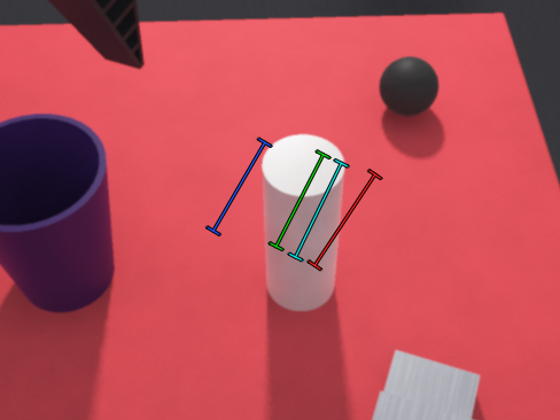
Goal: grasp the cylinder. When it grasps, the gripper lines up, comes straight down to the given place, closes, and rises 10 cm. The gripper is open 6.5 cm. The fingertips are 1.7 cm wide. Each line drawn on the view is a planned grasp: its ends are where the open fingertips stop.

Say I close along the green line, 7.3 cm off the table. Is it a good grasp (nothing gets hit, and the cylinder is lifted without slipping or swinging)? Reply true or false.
true
